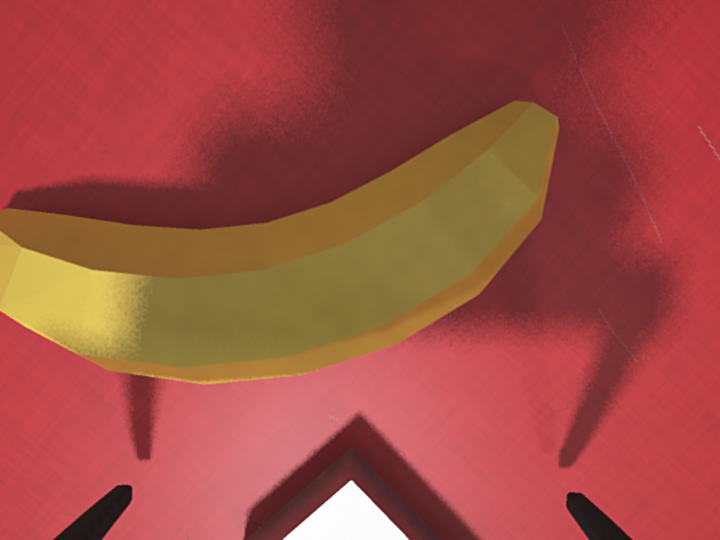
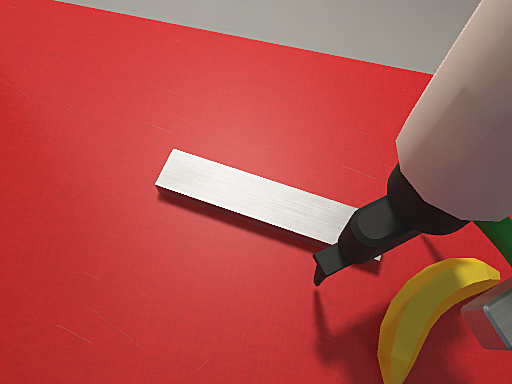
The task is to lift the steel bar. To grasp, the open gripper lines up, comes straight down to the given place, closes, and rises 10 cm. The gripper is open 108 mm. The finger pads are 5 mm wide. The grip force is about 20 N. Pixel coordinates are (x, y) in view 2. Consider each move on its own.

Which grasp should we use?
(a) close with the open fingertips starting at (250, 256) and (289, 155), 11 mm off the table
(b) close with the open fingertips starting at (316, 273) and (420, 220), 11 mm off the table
(a)

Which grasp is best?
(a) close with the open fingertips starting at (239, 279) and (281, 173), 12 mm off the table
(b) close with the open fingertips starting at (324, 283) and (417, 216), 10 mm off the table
(a)

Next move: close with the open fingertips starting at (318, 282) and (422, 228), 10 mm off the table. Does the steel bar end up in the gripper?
No.

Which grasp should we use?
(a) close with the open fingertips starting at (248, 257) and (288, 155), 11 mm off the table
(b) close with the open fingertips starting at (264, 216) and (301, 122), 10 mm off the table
(a)
